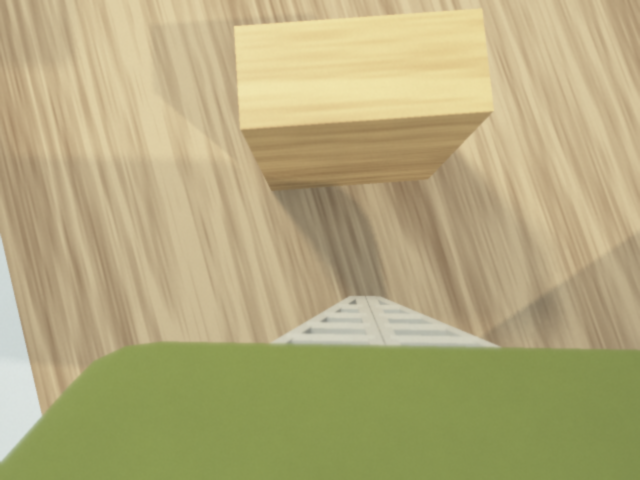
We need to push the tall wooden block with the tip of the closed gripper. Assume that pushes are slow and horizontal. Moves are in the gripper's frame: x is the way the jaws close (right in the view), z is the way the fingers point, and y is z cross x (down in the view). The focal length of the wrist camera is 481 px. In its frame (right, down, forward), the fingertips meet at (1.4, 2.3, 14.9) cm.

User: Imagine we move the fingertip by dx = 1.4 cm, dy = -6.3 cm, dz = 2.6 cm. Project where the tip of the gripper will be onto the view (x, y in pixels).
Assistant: (409, 103)

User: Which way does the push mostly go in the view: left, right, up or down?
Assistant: up

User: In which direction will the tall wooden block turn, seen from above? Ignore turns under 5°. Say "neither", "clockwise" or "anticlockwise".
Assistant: anticlockwise

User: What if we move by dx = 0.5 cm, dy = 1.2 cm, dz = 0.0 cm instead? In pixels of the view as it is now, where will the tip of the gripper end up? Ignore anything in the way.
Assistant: (379, 347)

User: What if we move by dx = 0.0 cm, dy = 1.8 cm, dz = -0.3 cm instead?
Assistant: (362, 370)
